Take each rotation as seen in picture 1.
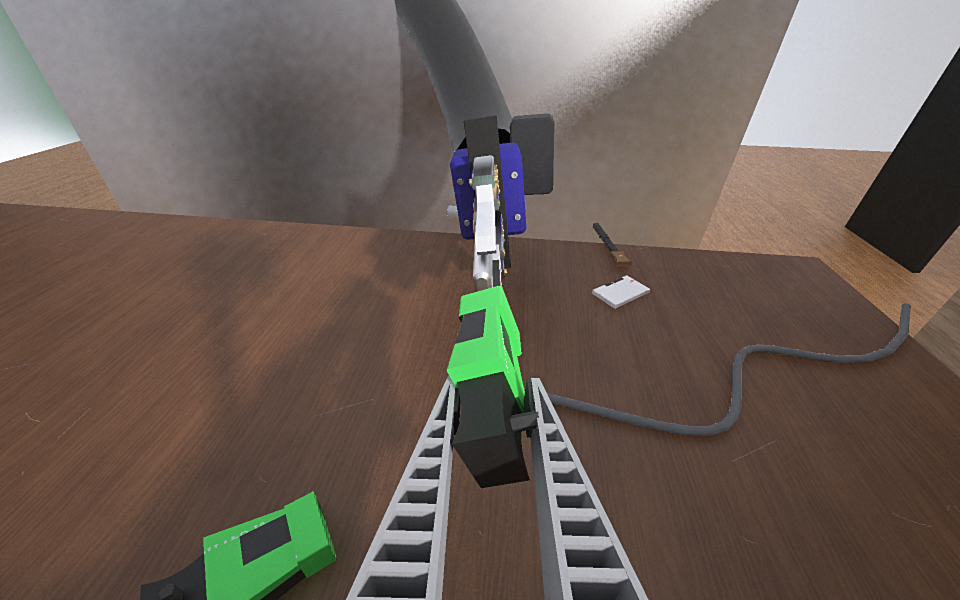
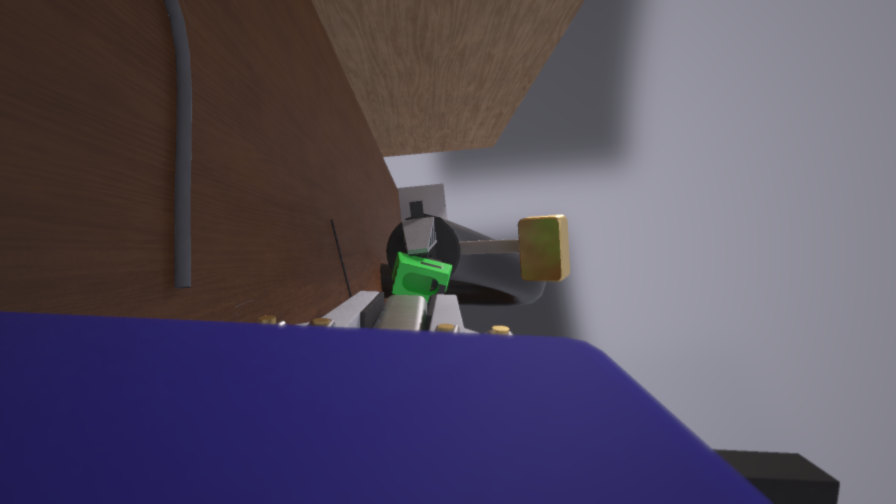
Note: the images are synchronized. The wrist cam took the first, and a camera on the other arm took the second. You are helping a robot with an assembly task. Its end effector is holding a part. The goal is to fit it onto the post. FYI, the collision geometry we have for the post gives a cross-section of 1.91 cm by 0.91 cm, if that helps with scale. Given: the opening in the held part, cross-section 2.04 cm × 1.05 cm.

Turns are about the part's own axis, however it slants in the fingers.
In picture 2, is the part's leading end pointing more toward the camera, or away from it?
Toward

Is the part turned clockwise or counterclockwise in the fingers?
Counterclockwise
